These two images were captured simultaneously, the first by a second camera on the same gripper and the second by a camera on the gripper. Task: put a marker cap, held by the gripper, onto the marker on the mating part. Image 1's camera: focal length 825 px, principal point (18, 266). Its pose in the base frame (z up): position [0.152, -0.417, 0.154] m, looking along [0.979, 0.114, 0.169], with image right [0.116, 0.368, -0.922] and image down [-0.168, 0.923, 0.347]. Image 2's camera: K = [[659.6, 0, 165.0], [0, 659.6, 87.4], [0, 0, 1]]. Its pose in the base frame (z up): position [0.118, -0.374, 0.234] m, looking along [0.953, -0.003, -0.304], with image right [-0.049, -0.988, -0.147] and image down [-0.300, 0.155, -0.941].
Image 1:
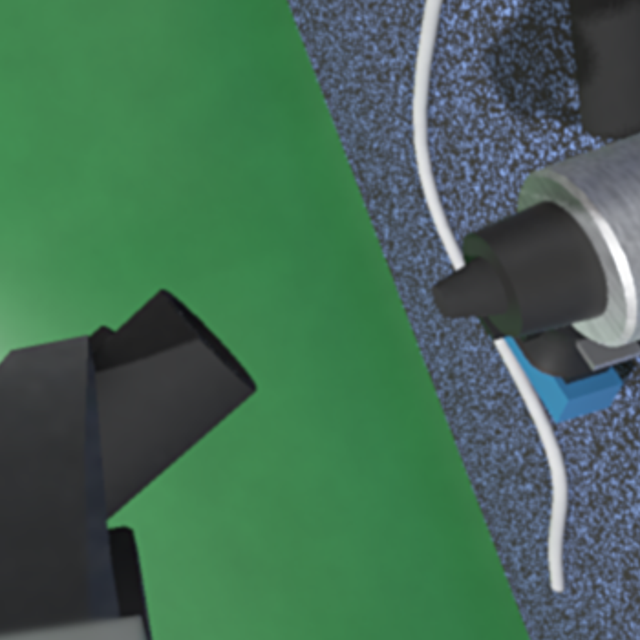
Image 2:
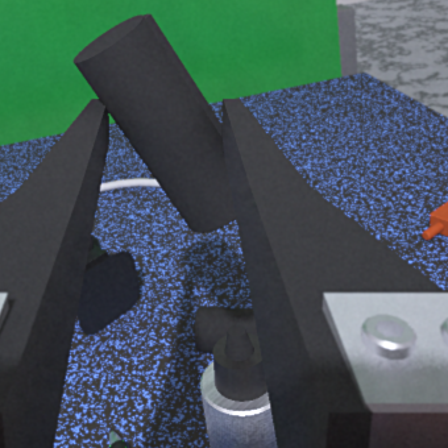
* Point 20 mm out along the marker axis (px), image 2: (227, 261)
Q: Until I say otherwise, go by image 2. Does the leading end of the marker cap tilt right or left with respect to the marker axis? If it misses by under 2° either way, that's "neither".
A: Right
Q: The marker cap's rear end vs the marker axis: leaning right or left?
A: Left
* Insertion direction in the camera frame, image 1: [0.92, -0.35, -0.17]
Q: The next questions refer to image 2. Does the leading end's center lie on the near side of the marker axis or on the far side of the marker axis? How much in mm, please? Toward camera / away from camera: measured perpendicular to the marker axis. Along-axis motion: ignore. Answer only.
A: 14.1 mm to the far side
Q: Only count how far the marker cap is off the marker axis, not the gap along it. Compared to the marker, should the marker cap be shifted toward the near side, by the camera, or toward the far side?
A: Toward the near side, 14.1 mm.
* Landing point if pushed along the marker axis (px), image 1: (398, 272)
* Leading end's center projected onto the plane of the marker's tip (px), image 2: (233, 295)
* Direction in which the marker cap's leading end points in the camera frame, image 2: [0.53, 0.80, 0.28]
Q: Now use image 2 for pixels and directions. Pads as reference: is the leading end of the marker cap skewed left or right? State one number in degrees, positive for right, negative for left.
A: 32
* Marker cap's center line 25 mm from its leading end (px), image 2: (170, 130)
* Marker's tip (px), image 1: (440, 302)
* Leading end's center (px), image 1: (209, 337)
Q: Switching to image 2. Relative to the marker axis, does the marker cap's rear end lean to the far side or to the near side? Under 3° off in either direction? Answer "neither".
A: neither
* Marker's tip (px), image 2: (236, 330)
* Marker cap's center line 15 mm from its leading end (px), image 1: (134, 405)
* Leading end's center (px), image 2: (221, 206)
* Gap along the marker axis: 27.1 mm
